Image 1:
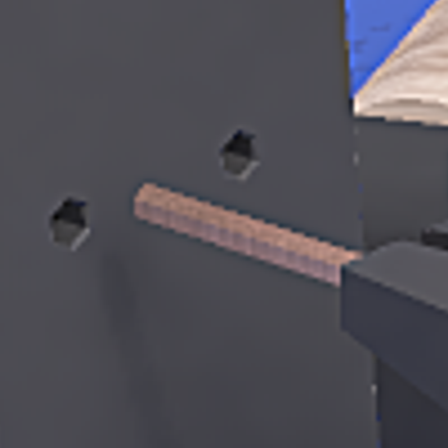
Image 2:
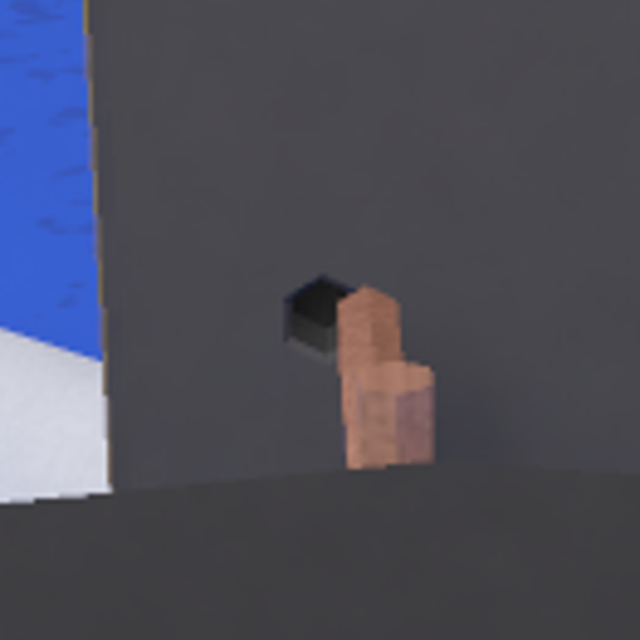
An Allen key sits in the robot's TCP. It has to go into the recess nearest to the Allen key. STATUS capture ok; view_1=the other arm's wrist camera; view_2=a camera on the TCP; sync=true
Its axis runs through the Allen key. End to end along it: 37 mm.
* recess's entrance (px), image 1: (71, 224)
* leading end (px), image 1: (145, 201)
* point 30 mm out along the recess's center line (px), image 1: (333, 313)
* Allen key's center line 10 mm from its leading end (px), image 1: (235, 231)
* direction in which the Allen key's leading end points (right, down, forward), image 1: [-0.74, -0.24, 0.63]
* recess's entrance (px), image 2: (324, 320)
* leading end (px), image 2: (367, 315)
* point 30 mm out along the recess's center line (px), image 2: (320, 597)
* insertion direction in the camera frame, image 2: [-0.03, -0.20, 0.98]
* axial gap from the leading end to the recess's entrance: 7.0 mm
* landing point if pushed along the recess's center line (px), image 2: (366, 261)
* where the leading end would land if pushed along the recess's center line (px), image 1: (87, 182)

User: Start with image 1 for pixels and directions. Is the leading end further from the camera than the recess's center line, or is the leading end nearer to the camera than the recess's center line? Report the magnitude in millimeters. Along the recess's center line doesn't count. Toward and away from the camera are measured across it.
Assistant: 0.3 mm further

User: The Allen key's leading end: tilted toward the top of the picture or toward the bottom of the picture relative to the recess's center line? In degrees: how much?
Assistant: 0.3 deg up

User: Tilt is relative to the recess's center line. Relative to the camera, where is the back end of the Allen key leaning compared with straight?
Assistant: Away from the camera

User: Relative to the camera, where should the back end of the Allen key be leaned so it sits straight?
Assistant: Toward the camera
